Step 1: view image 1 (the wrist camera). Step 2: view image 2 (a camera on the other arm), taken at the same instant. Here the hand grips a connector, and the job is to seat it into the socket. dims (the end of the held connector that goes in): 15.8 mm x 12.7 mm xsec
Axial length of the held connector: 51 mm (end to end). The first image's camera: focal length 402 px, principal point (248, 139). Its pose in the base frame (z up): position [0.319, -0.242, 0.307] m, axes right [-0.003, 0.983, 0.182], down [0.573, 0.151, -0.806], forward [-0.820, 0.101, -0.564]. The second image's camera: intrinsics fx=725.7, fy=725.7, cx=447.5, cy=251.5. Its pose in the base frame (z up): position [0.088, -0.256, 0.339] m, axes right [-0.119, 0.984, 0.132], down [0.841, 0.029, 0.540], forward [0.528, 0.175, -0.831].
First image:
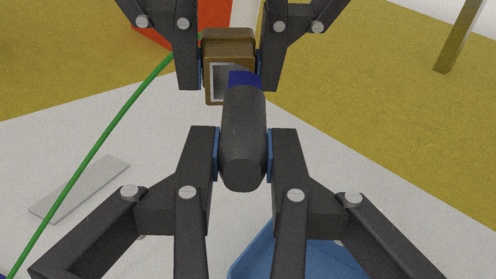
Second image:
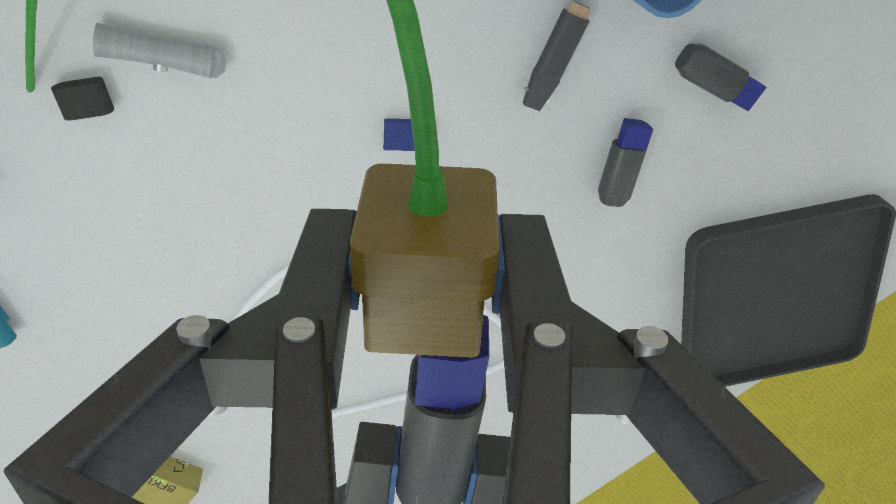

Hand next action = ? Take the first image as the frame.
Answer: Tilt the connector's tail end 4.5° right, pivoting on its tip. Shift the connector 6.1 mm left. Then slide it straight in.
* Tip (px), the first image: (244, 87)
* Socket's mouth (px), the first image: (229, 82)
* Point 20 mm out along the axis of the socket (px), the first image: (231, 111)
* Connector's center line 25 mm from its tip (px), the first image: (243, 125)
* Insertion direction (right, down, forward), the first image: [-0.07, -0.65, 0.76]
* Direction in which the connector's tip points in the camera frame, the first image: [0.01, -0.63, 0.78]
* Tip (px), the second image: (456, 331)
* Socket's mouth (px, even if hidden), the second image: (425, 311)
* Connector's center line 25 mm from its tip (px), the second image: (441, 418)
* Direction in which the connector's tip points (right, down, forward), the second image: [0.12, -0.80, -0.59]
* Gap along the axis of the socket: 4.5 mm
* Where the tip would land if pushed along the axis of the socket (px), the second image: (457, 313)
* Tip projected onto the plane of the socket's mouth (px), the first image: (244, 81)
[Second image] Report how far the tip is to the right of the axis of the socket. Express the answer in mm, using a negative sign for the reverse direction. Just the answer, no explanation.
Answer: 6.1
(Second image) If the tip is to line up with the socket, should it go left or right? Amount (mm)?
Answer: 6.1 mm left
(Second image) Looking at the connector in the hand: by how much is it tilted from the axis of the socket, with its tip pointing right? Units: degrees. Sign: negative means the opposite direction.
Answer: 4.6
